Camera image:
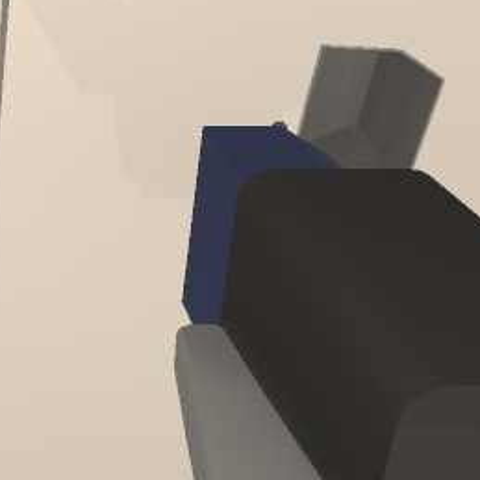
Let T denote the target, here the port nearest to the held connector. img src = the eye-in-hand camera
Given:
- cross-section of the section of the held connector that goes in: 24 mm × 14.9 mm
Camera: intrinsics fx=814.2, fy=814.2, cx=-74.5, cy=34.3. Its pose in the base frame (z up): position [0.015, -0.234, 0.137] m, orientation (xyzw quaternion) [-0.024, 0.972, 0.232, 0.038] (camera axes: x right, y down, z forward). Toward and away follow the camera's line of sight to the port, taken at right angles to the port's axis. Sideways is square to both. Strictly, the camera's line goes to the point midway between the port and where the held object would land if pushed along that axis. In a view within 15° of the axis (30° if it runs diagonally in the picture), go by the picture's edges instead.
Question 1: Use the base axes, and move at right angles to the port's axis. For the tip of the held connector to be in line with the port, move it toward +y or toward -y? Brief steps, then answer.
Move to the right ≈ 16.0 mm, along [-0.82, -0.58, 0.00]
Move further from the camera ≈ 6.5 mm, along [-0.58, 0.82, 0.00]
y: 16.0 × -0.58 + 6.5 × 0.82 = -3.9 mm
So: -y

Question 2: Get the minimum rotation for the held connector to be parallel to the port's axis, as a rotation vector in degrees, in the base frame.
[-8, 5, 0]

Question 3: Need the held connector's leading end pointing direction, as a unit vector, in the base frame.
[0.08, 0.14, -0.99]

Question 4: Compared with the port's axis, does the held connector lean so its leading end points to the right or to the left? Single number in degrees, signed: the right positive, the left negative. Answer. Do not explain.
-8

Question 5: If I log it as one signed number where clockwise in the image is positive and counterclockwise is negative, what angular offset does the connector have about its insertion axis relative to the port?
-2°

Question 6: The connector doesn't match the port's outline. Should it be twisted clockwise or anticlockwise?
clockwise

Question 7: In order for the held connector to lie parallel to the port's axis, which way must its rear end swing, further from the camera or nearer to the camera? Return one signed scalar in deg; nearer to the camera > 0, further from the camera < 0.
-4

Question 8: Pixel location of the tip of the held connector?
(253, 216)

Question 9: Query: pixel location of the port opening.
(360, 132)

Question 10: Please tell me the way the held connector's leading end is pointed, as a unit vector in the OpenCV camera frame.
[0.00, -0.32, 0.95]

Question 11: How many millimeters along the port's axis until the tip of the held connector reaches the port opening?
14.2 mm

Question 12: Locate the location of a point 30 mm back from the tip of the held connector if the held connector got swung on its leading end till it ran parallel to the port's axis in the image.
(348, 440)

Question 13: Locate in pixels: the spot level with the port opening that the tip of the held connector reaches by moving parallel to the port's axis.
(224, 148)

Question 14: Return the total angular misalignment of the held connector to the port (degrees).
9°
